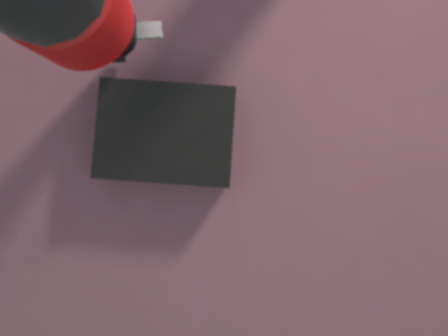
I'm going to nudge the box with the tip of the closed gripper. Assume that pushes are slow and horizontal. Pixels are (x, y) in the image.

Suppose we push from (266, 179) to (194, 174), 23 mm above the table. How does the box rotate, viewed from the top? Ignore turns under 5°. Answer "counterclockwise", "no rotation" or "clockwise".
clockwise
